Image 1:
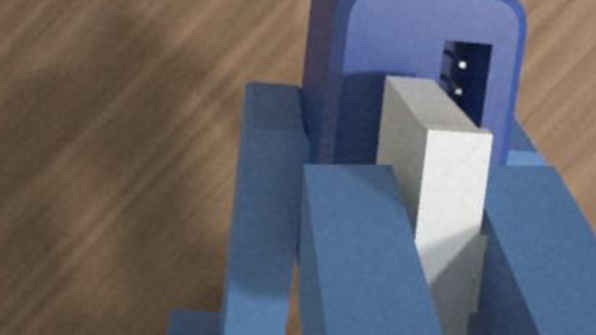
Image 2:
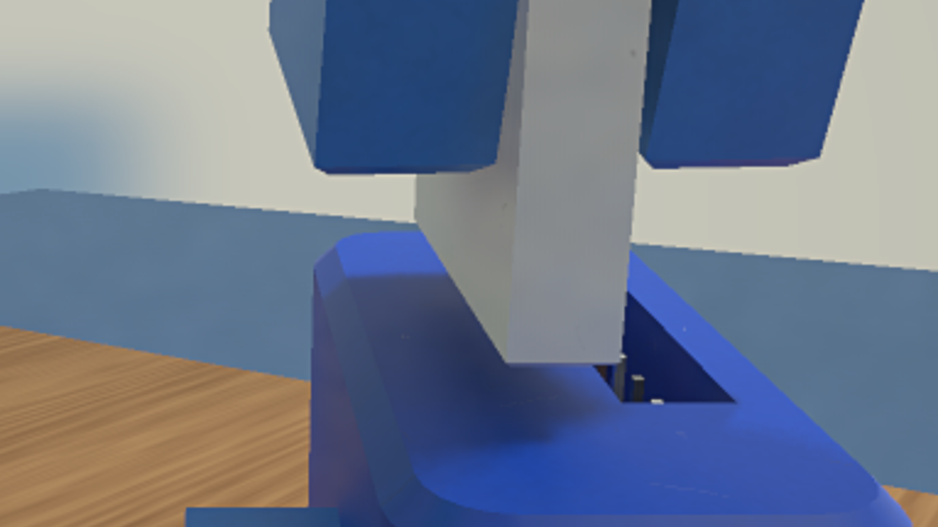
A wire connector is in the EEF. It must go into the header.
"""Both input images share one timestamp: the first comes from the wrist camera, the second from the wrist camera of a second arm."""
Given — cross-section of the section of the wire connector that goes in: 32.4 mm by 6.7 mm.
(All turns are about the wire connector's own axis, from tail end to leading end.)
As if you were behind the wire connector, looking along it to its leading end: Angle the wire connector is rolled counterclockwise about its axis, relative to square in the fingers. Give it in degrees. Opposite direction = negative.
-4

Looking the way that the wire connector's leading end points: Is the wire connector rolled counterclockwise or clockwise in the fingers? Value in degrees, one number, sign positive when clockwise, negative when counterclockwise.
+4

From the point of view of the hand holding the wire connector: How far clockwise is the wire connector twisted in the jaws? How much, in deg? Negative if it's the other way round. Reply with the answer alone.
+4
